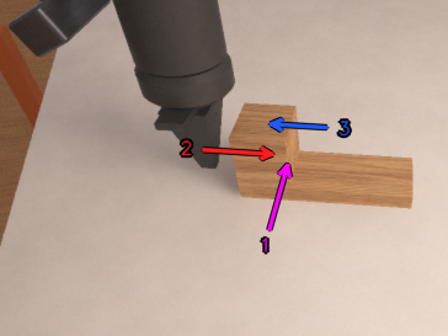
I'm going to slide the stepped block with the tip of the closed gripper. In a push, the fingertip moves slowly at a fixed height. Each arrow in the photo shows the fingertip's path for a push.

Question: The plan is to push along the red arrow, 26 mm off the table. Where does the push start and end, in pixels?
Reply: From (203, 149) to (271, 154)

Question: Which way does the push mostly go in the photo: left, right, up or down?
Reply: right

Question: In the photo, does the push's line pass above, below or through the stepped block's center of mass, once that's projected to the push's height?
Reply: Through it

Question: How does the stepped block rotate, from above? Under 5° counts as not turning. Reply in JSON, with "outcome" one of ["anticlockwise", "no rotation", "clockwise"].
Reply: {"outcome": "no rotation"}
